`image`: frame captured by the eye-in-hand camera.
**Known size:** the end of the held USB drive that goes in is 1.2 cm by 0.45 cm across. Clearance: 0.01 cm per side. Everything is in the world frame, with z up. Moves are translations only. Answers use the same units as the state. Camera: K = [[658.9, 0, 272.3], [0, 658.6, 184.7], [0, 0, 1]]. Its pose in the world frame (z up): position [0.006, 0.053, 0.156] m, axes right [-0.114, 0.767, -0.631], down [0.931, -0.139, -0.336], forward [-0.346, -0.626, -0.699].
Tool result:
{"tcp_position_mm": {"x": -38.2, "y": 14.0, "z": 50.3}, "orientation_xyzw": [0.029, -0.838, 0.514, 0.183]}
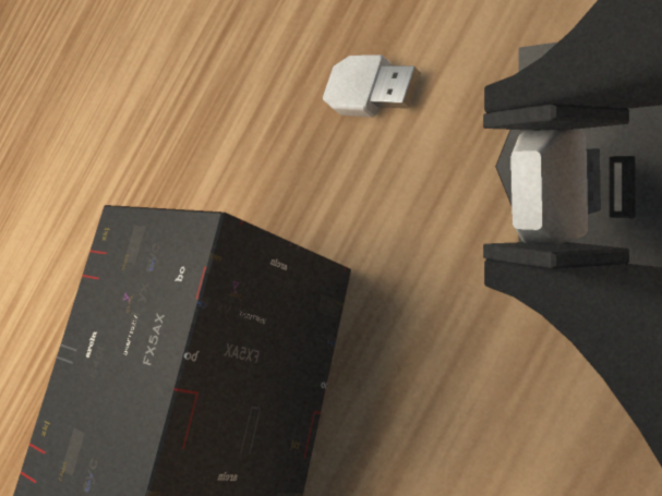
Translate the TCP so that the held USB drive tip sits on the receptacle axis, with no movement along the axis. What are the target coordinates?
{"x": -36.3, "y": 17.7, "z": 49.8}
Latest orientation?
[0.029, -0.838, 0.514, 0.183]
